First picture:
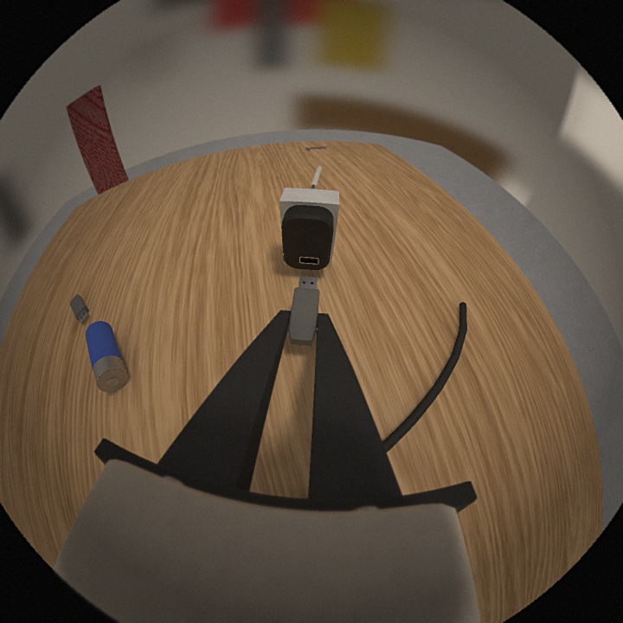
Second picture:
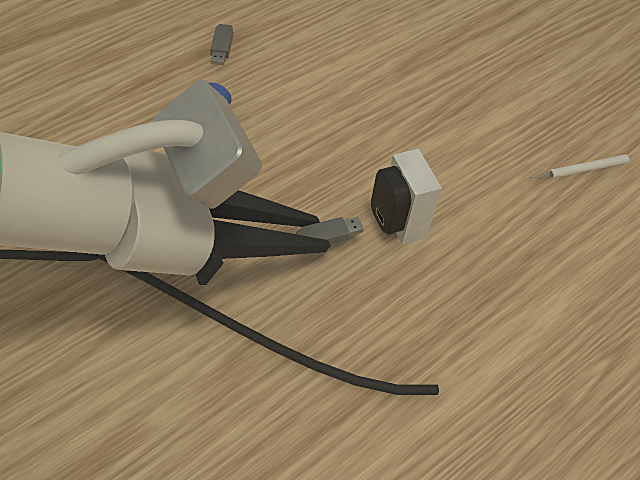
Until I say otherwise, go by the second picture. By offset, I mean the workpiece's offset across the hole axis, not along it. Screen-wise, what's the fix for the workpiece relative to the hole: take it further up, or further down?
Take it further up on the screen.

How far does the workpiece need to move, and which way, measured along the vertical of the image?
2.0 mm toward the top

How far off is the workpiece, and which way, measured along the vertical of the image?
2.0 mm toward the bottom
